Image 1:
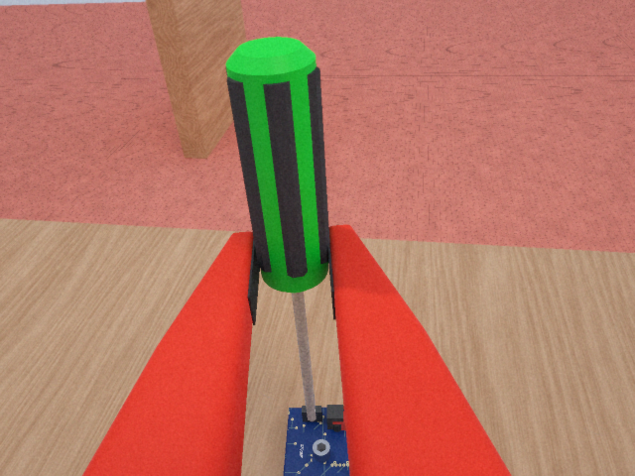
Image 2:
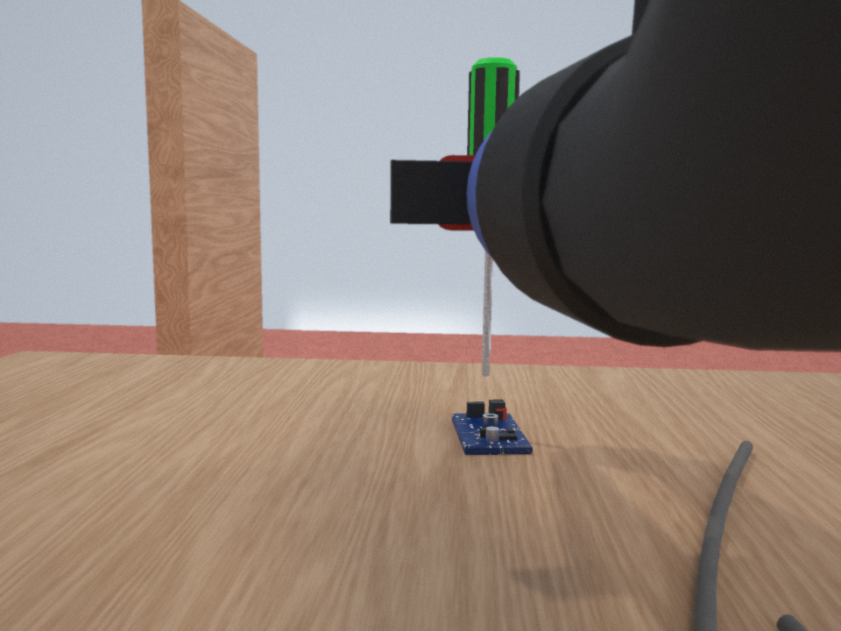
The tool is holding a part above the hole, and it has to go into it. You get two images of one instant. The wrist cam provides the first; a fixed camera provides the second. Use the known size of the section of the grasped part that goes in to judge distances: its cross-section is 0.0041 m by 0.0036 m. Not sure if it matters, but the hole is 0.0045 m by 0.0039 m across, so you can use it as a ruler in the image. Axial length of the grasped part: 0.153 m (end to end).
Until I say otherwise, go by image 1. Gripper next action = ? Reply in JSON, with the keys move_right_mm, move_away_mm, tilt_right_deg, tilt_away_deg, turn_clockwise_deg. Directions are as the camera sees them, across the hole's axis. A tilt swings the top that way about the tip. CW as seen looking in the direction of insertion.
{"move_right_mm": 2.7, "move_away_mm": -1.9, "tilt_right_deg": 0, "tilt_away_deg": 0, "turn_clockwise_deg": 4}
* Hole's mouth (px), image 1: (321, 447)
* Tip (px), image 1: (311, 417)
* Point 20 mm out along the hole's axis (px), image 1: (318, 421)
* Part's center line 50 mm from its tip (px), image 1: (302, 337)
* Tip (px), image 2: (485, 375)
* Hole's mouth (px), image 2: (490, 415)
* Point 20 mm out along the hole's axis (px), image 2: (491, 377)
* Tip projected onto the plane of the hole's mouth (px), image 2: (484, 414)
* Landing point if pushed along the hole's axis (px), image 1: (314, 444)
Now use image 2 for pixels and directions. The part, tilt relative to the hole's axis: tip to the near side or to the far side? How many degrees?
0°
